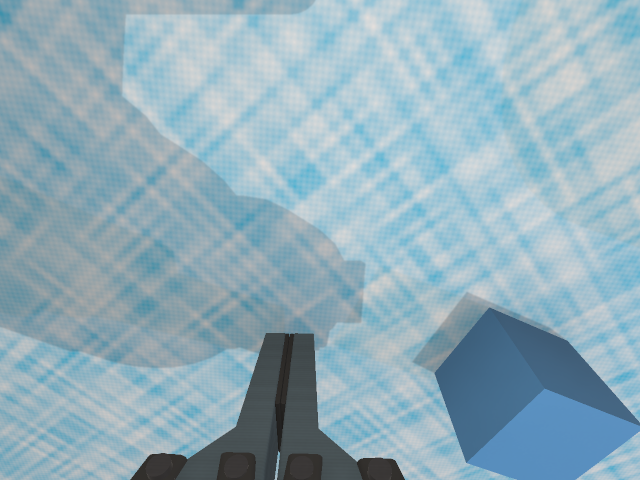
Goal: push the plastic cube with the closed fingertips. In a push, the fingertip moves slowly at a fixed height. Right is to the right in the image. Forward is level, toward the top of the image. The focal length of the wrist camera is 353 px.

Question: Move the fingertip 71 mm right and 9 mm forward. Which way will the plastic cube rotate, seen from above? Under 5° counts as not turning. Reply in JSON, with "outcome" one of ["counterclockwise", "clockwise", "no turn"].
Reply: {"outcome": "clockwise"}
